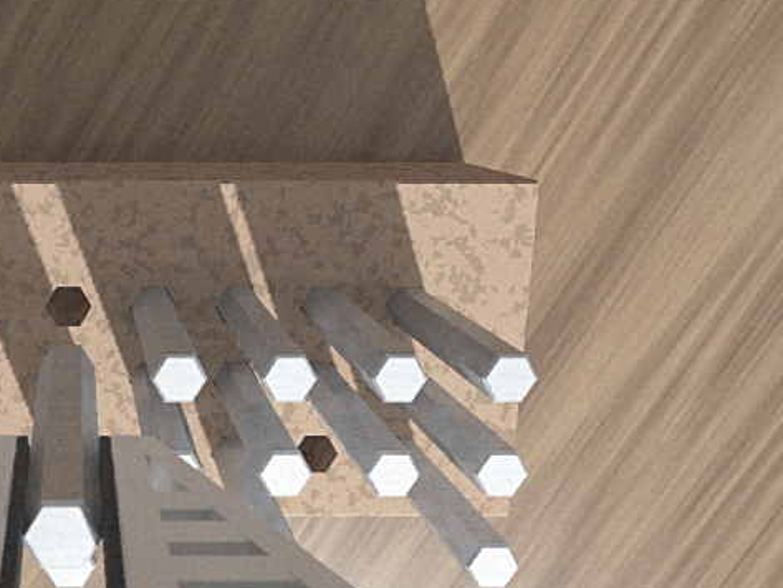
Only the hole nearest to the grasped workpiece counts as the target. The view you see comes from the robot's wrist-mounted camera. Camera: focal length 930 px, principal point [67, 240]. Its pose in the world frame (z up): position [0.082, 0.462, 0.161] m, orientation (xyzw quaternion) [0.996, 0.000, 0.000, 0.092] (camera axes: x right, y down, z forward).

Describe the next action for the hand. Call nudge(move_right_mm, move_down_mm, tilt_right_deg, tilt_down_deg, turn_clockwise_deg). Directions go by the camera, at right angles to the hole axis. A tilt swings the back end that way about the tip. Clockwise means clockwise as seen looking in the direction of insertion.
nudge(0.2, 0.0, 1, 0, 0)
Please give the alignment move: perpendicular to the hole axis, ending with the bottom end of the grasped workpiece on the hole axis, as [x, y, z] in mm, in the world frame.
[0.2, 0.0, 0.0]
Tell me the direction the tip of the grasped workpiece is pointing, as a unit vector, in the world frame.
[0.01, 0.00, -1.00]
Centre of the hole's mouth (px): [68, 306]
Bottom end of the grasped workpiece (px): [67, 366]
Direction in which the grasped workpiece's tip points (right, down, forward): [0.01, -0.19, 0.98]
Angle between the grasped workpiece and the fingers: 2 degrees
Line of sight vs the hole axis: 15 degrees
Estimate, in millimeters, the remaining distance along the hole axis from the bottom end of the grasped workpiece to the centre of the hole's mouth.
Can't tell exactly from nearly end-on: probably 15 to 30 mm. A look from the side would settle it.
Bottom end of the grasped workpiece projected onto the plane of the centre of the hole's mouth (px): [67, 306]
